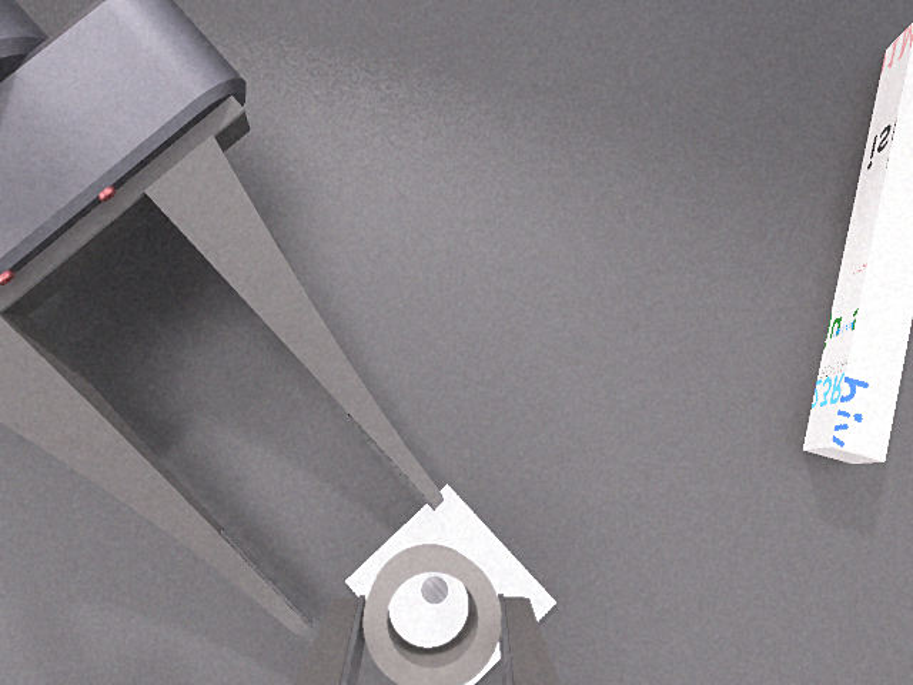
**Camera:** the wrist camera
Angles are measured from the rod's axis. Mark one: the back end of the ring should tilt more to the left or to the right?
left
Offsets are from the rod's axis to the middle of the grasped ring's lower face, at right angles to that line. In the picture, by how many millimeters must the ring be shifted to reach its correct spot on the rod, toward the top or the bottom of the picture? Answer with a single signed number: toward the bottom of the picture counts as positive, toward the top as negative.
+2.2 mm
